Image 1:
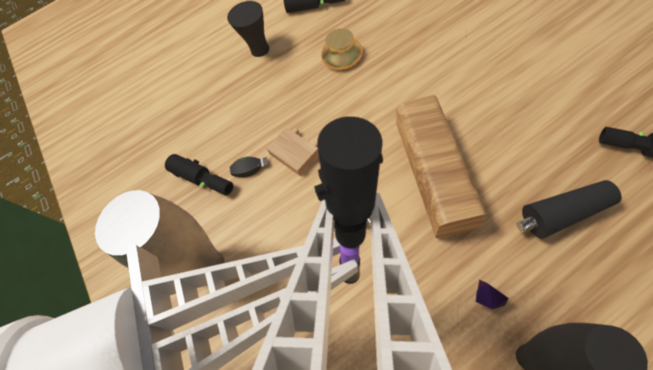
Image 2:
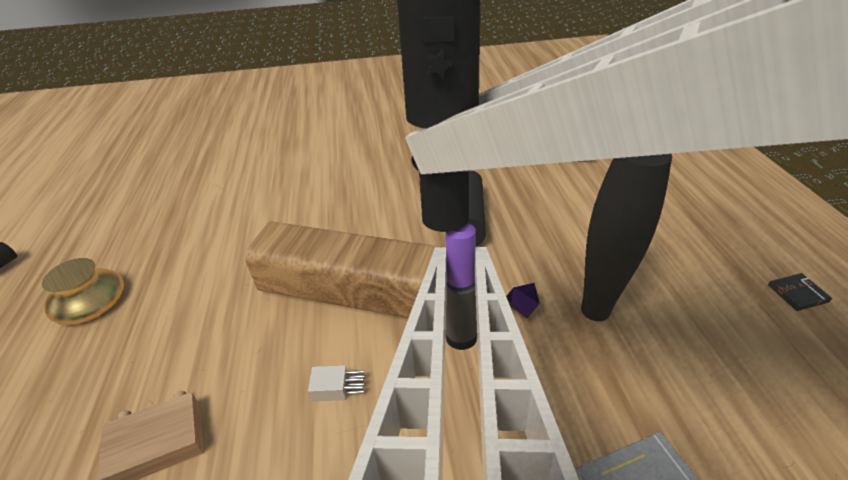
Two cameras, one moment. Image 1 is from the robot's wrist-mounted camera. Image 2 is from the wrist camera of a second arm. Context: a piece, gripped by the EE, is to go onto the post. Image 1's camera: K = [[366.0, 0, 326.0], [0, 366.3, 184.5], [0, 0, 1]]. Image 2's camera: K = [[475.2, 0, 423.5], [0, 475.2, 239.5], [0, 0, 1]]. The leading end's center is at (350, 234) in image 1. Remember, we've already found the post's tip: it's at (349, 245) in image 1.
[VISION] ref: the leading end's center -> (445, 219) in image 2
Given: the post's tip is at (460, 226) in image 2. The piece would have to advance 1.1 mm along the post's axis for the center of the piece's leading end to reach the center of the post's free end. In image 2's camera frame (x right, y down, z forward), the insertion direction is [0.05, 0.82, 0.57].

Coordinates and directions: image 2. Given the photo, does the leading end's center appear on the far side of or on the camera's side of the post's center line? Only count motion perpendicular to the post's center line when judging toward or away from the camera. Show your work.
Image 2: leading end at (445, 219), post at (460, 226)
Image 1: leading end at (350, 234), post at (349, 245)
Let g be the gap along the axis, d the offset away from image 2's camera, and s the offset to the right in image 2
s ≈ -4.9 mm
In image 2 it looks 2.4 mm out along the axis: 0.83 g + 0.55 d + 0.01 s = 2.4
In image 1 it looks 0.5 mm across the axis (right is positive): 0.91 d + 0.42 s = 0.5
Solving: g = 1.1 mm, d = 2.8 mm
Answer: far side
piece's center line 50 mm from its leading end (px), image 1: (350, 186)
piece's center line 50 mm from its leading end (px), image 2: (440, 66)
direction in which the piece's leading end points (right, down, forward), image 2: [0.05, 0.82, 0.57]
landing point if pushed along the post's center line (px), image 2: (445, 222)
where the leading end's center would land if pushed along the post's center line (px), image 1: (350, 234)
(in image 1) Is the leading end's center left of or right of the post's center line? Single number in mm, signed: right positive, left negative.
0.5
